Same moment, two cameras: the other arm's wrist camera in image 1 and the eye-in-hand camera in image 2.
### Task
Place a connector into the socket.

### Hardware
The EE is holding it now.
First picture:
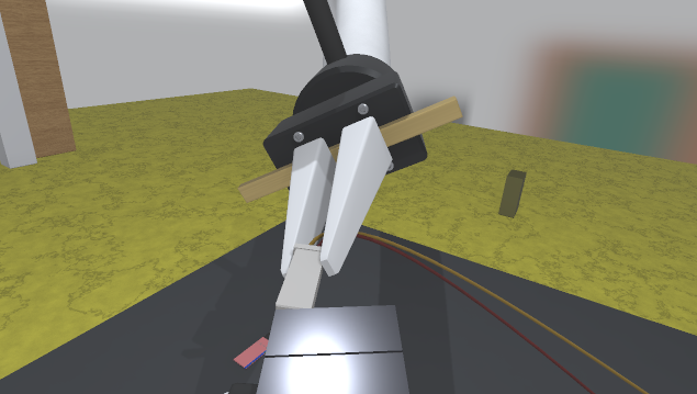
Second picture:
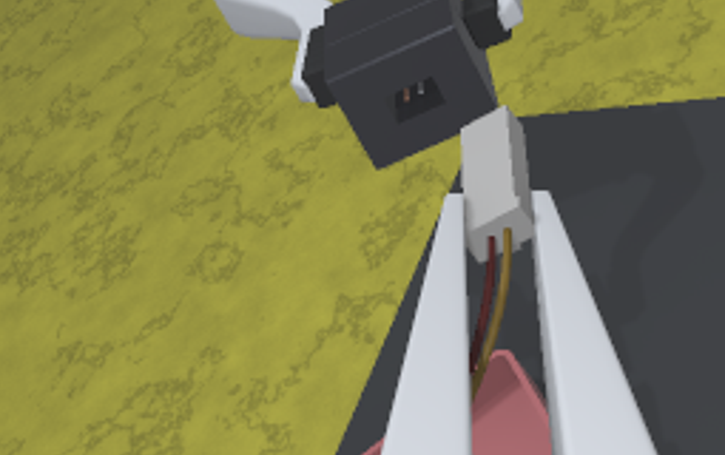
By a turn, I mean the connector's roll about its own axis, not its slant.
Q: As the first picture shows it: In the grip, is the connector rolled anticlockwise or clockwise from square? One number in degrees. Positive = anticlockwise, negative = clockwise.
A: -31
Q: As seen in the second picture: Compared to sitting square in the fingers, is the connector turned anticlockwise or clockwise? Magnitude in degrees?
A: 31° anticlockwise
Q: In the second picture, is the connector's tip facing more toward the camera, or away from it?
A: away
